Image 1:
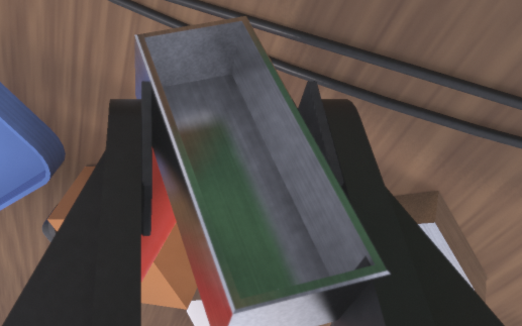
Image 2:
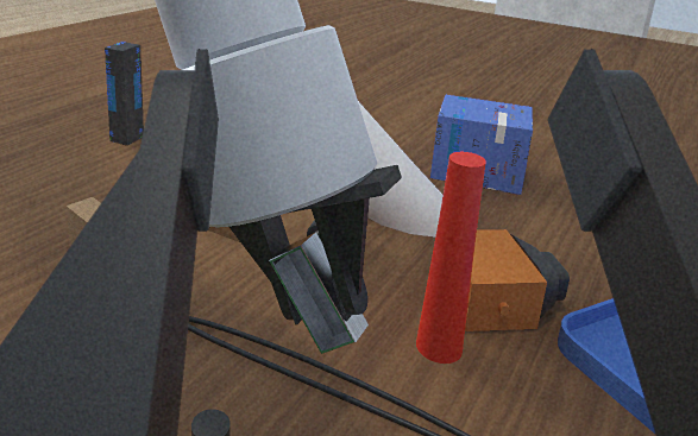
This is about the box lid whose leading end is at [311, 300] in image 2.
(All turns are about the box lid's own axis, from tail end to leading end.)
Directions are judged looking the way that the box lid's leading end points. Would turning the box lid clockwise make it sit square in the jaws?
No
